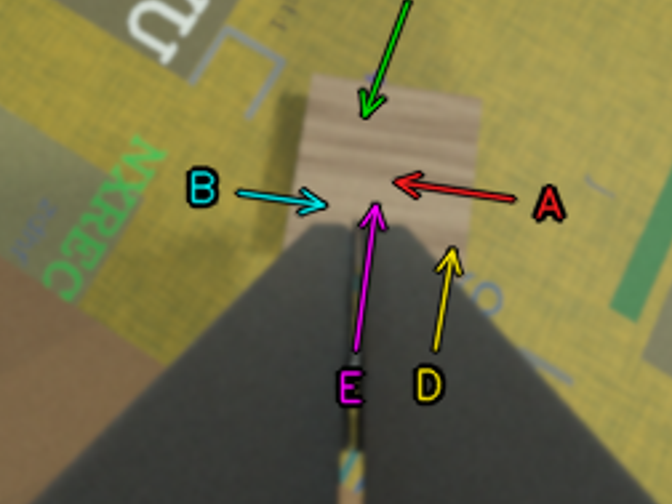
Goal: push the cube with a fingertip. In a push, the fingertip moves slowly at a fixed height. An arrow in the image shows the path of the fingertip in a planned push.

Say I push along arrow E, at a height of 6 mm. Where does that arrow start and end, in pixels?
From [355, 350] to [375, 206]

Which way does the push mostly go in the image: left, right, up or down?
up

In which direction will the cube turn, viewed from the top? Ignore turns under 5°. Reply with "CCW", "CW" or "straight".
straight
